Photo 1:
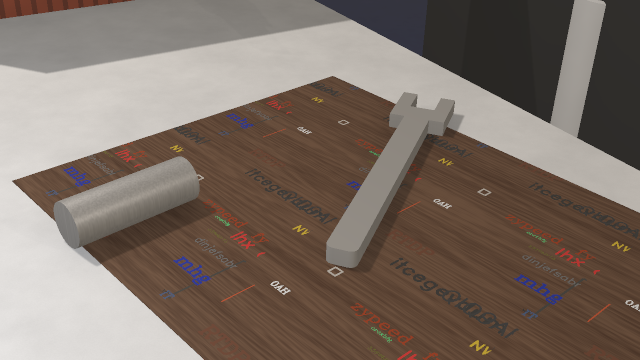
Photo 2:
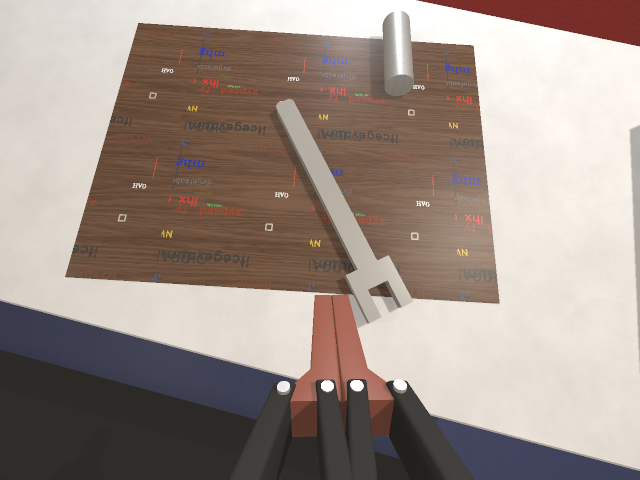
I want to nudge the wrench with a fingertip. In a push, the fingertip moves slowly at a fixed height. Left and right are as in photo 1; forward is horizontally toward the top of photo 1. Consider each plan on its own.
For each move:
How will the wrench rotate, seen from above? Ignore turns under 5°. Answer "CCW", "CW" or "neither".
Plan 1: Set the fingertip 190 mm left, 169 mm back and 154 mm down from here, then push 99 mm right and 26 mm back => CCW
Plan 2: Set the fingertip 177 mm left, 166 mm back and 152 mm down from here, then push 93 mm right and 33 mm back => CCW
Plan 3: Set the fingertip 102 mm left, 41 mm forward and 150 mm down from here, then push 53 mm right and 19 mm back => CW
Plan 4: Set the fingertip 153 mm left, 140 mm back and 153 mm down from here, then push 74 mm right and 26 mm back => CCW
